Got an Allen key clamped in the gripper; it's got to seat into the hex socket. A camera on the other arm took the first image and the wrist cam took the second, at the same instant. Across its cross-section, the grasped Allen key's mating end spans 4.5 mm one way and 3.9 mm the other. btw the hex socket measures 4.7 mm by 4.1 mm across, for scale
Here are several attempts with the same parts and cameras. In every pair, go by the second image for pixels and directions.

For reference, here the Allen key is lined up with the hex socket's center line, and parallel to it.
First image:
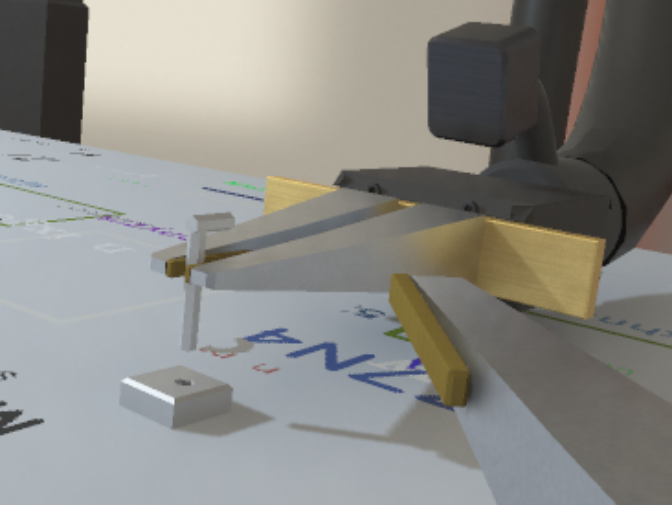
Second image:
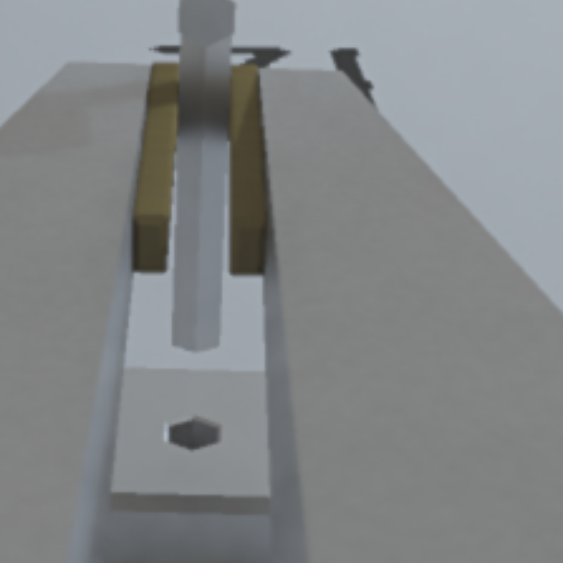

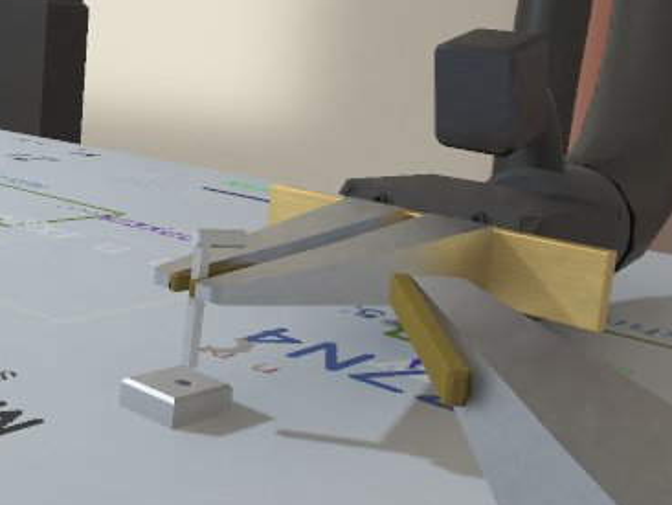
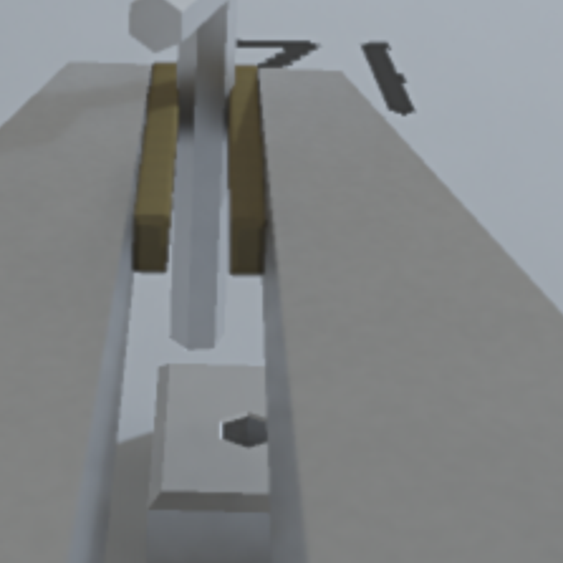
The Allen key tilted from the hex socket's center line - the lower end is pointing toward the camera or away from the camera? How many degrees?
away, 2.2°
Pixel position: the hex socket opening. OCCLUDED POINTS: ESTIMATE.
(247, 429)
